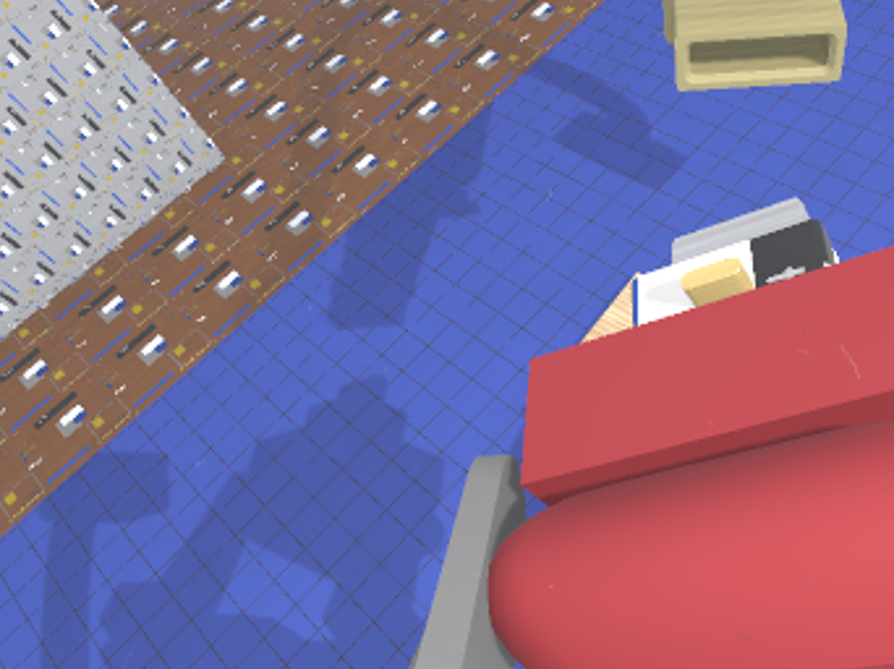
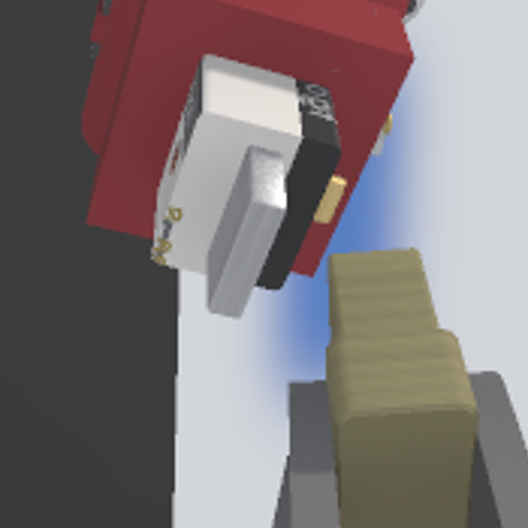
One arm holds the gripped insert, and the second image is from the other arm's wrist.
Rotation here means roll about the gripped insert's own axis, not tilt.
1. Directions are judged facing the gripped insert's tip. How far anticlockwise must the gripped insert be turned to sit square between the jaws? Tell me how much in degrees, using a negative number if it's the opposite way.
+22
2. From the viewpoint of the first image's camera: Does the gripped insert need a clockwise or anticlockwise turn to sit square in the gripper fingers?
Clockwise
